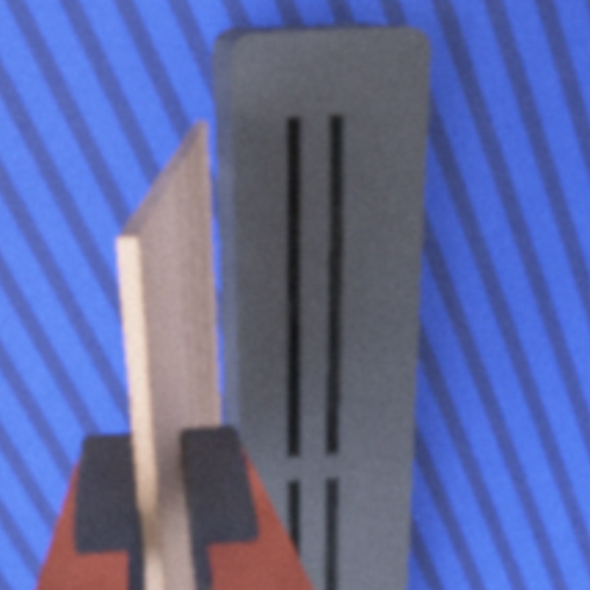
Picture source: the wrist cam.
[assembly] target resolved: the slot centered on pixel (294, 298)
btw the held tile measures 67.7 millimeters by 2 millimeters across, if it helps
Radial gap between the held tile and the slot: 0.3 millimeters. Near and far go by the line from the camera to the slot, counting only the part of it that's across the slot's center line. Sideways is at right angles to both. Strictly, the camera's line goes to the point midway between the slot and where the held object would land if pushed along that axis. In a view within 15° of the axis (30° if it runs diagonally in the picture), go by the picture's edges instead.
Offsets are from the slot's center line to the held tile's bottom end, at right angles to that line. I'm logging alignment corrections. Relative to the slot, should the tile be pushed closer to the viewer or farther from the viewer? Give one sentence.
It should be pushed farther from the viewer.

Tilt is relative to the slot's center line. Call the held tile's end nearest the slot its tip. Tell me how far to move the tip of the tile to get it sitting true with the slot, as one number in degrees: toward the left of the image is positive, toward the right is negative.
8.3°

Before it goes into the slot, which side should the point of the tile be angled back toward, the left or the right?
It should be angled back toward the left.

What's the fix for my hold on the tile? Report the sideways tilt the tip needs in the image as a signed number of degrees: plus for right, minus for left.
-8.3°

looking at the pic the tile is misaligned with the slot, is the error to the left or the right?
to the left

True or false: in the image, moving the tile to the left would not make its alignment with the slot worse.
False
